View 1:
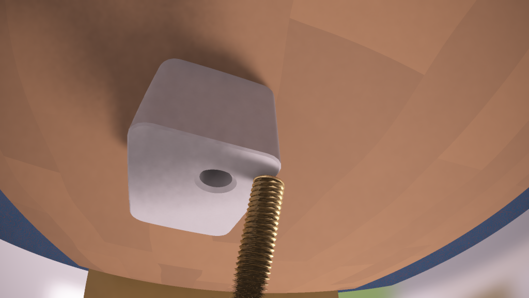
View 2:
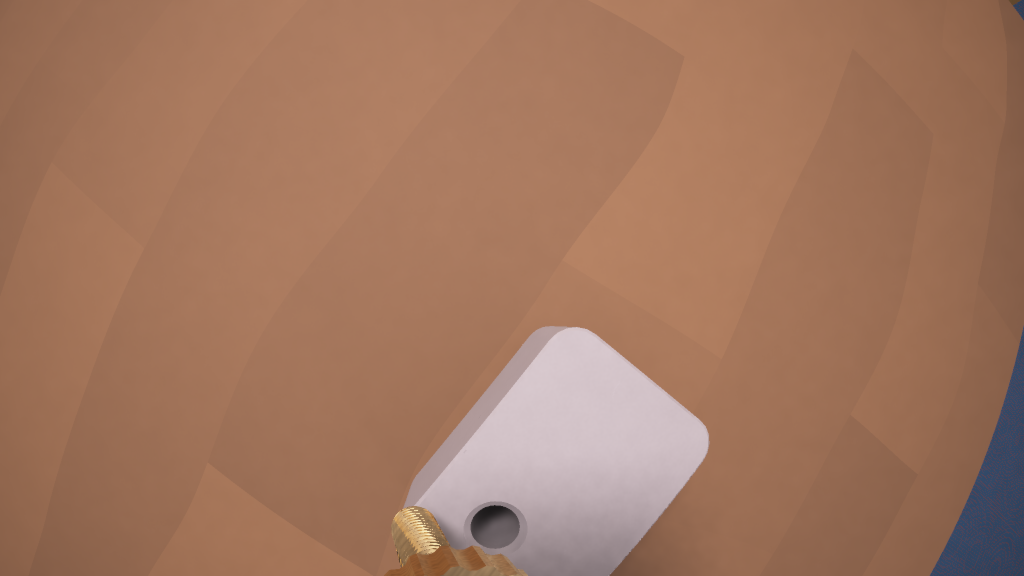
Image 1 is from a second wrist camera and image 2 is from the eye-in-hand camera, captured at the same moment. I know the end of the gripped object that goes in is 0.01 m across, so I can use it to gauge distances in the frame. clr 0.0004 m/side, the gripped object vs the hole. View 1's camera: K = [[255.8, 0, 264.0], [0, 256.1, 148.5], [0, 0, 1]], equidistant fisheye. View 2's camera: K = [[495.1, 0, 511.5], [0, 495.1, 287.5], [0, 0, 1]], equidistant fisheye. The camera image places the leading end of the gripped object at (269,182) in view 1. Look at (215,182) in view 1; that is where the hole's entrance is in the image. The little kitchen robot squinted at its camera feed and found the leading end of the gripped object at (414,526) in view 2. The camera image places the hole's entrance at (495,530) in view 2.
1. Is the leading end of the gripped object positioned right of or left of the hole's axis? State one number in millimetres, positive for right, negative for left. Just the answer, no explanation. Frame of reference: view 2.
-17.3
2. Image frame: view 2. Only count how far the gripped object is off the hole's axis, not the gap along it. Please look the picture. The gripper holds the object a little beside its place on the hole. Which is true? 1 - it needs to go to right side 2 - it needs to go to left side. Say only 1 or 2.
1
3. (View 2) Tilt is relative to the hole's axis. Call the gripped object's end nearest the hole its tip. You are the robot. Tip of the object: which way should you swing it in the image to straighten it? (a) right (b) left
a
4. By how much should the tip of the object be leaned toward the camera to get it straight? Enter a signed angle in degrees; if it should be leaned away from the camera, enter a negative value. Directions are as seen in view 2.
5°
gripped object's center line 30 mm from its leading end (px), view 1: (250,280)
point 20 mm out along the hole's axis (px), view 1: (210,240)
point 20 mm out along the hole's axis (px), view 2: (502,573)
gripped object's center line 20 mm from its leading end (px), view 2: (428,563)
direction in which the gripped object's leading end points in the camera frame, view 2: [-0.31, 0.13, 0.94]
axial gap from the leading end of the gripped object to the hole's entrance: 2.2 mm
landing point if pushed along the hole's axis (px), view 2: (415,522)
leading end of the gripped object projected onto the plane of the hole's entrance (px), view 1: (268,176)
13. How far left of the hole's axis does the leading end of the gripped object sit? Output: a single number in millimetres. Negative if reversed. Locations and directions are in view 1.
-16.8
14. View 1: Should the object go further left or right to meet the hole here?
left
